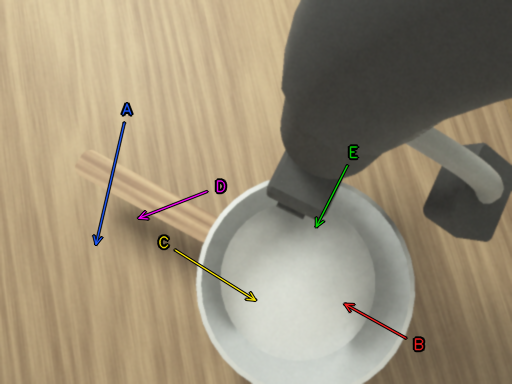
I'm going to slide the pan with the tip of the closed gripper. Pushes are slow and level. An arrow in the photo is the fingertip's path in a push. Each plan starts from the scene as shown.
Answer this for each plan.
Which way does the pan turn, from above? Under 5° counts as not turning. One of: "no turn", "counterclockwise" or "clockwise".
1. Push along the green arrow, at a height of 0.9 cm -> no turn
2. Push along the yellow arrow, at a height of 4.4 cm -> counterclockwise
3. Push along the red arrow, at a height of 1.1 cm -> no turn
